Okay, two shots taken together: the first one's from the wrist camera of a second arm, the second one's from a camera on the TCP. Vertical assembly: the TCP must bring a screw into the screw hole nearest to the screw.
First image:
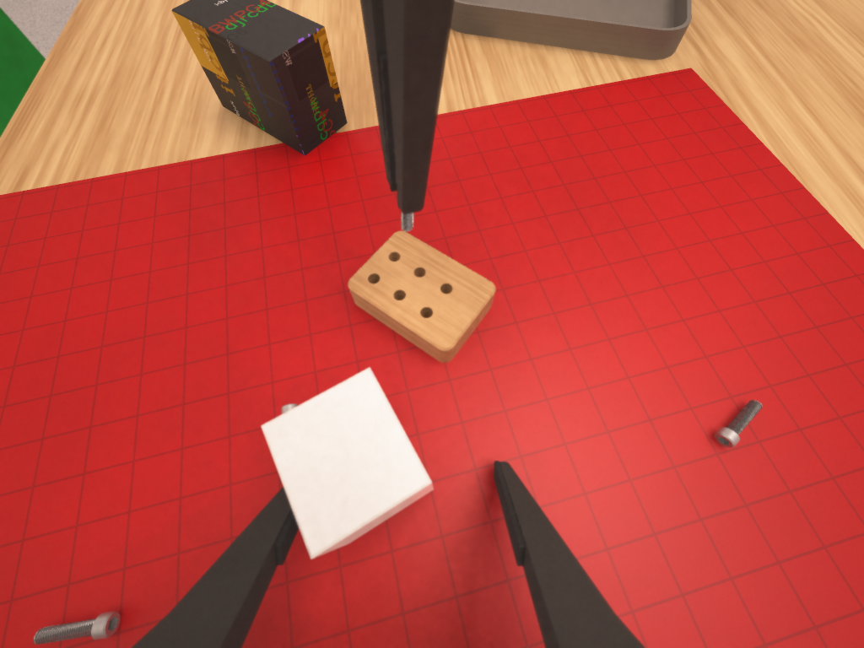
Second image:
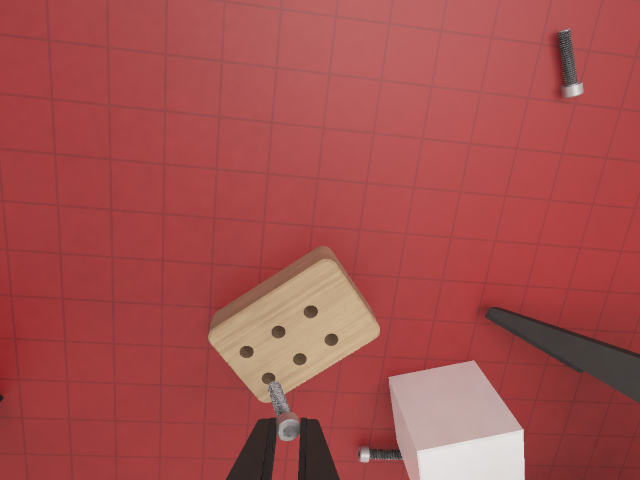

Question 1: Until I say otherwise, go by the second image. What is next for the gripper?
Tilt the screw's rear end 10° to the left and 3° further from the camera, pivoting on its tip. Move the screw 1.5 mm to the right and 2.8 mm nearer to the camera. Then guide it straight in.
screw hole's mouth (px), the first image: (419, 272)
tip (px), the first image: (406, 226)
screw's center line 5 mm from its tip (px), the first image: (407, 218)
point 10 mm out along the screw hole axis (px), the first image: (418, 257)
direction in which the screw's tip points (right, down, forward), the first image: [-0.10, 0.30, 0.95]
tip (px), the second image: (274, 386)
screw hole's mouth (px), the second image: (278, 332)
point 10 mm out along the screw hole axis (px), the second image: (278, 347)
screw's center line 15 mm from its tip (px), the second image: (285, 418)
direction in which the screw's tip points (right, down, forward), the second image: [-0.27, -0.26, 0.93]
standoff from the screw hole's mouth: 26.3 mm
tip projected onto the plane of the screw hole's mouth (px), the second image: (274, 339)
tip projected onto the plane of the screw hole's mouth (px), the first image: (411, 271)
